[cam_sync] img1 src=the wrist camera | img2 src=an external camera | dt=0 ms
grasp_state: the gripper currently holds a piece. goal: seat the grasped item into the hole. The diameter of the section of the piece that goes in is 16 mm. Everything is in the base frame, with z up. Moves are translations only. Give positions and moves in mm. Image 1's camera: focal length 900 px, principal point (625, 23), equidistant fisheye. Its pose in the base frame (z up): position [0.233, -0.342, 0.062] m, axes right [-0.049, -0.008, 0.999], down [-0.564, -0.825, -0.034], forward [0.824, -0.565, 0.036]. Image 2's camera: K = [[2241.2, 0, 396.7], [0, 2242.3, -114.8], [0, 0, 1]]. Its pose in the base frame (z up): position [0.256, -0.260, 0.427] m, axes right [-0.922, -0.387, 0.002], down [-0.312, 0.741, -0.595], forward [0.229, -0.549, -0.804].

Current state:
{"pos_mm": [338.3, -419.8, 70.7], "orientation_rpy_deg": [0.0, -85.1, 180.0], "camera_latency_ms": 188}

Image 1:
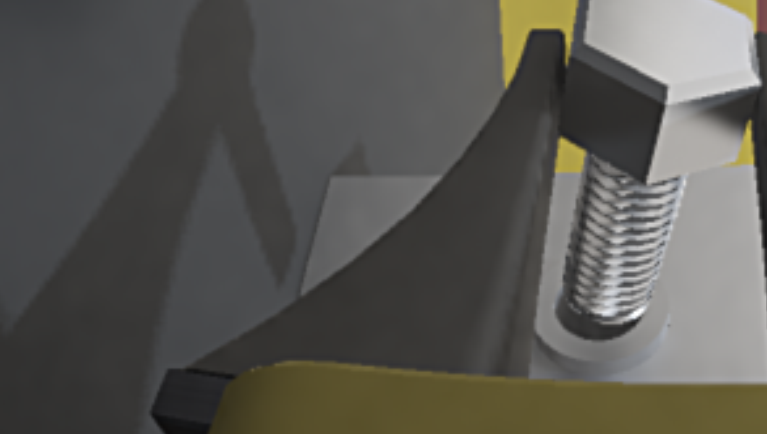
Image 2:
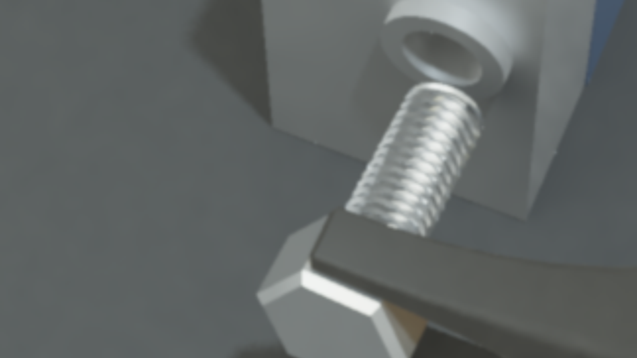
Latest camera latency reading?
188 ms
